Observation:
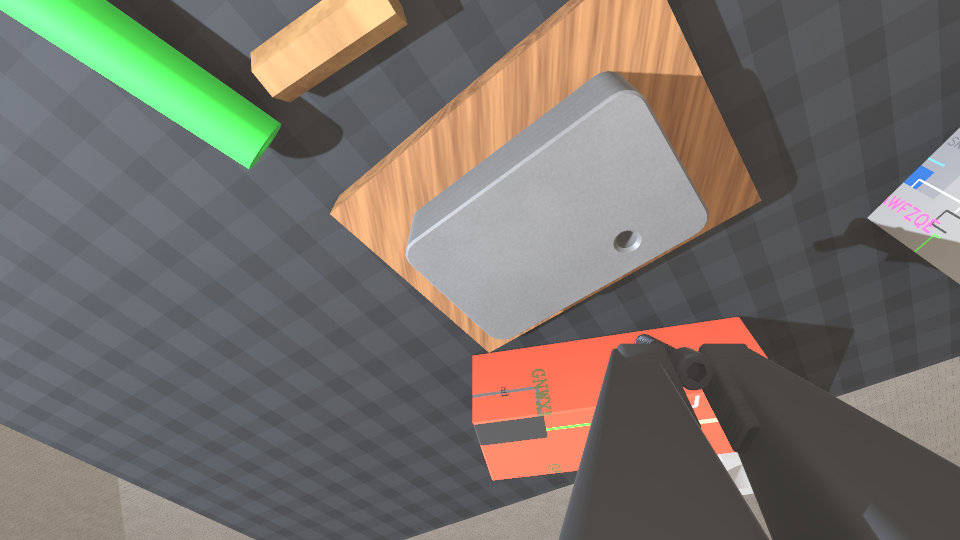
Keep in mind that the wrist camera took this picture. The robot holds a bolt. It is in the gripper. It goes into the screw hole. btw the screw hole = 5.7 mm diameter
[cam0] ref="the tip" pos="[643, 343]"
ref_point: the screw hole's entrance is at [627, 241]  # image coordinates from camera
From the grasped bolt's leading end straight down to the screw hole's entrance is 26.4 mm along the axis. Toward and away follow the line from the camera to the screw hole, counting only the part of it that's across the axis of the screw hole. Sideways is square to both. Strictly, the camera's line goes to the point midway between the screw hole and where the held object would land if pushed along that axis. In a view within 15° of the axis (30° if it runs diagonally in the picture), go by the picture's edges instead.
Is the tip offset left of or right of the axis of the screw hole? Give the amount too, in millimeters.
left, 7 mm
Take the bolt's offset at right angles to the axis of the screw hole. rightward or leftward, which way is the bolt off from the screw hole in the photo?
leftward
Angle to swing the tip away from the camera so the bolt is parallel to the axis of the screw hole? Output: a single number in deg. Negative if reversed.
-26
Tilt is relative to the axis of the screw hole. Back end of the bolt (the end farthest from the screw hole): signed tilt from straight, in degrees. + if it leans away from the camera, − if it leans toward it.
-26°
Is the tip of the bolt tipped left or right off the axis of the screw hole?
left
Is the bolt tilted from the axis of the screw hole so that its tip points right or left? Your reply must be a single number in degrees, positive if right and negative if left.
-19
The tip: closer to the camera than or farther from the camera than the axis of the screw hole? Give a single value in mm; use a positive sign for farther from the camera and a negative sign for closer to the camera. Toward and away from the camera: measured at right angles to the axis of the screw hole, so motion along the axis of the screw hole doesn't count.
11
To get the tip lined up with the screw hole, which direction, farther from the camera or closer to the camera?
closer
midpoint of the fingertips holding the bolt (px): [677, 356]
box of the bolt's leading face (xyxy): [634, 333, 652, 352]
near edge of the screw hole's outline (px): [624, 234]
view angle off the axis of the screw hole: 38°
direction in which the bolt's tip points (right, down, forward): [-0.09, -0.09, 0.99]
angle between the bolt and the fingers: 30°
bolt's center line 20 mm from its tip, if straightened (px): [672, 411]
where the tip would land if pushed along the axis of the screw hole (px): [616, 278]
